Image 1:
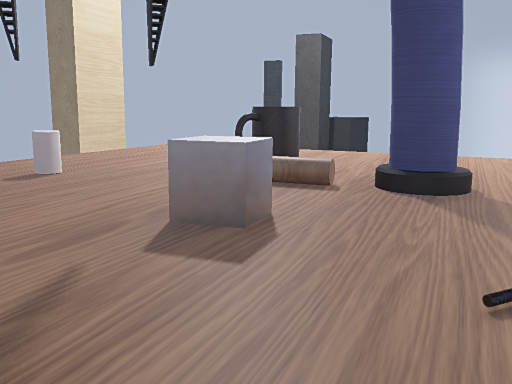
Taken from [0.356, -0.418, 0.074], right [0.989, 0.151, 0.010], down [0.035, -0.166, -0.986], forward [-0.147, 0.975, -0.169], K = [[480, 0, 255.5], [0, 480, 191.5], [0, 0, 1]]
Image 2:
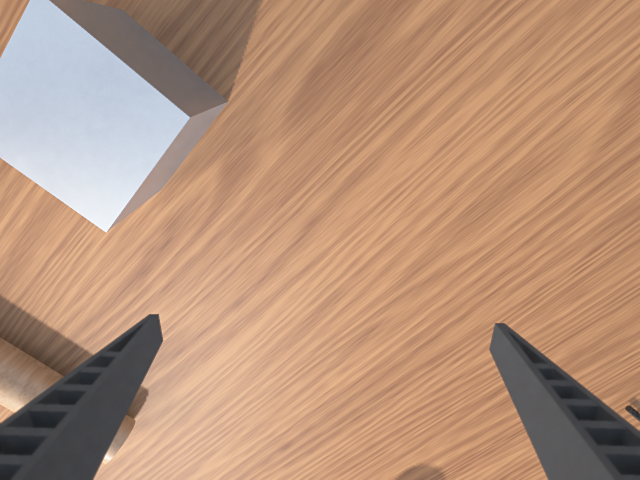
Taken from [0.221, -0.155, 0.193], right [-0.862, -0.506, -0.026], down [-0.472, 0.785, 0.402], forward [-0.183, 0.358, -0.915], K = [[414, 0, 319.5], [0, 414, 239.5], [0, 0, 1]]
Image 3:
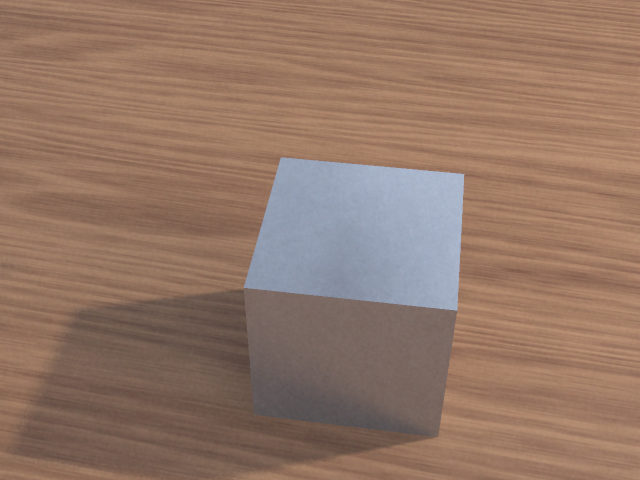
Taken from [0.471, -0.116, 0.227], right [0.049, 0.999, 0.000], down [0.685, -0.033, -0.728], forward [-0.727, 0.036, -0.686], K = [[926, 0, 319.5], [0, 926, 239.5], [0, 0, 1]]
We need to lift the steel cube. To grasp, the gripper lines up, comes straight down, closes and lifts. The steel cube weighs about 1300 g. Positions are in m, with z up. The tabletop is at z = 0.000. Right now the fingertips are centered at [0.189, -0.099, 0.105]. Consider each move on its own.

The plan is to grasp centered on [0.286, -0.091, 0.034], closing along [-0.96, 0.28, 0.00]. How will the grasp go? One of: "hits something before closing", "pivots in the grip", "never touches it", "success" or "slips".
success

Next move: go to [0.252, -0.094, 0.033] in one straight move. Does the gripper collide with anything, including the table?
Yes.

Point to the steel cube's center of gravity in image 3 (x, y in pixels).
[358, 295]

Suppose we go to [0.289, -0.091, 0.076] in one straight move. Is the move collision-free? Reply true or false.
true

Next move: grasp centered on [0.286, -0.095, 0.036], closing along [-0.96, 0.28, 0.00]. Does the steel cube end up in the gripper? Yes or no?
Yes

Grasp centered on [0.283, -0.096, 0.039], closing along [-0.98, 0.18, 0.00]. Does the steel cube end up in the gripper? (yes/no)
yes

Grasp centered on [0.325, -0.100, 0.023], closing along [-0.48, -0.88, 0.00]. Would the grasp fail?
Yes.

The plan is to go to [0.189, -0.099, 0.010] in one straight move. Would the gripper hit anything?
No.

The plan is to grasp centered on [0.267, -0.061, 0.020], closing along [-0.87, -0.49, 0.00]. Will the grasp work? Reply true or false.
false

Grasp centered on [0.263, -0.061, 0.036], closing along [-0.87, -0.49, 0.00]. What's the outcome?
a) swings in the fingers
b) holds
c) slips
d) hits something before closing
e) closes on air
c

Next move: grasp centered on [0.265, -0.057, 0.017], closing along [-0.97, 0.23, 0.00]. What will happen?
A finger hits the steel cube on the way in.

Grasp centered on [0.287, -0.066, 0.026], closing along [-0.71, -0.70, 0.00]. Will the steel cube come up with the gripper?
No.

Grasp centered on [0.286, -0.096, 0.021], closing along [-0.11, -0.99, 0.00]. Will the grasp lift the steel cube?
Yes.

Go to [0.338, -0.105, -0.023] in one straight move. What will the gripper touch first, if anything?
The steel cube
